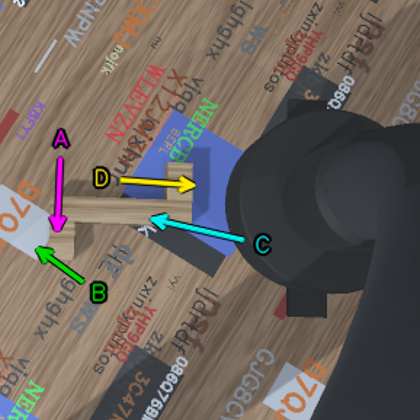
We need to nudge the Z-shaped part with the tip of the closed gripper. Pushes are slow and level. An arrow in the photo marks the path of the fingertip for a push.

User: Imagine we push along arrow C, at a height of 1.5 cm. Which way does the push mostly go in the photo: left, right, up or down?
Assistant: left

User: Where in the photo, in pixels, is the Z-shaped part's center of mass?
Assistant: (120, 211)

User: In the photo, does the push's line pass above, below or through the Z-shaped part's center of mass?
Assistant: Through it

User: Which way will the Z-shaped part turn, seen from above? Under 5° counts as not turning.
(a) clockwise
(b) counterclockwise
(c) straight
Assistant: c
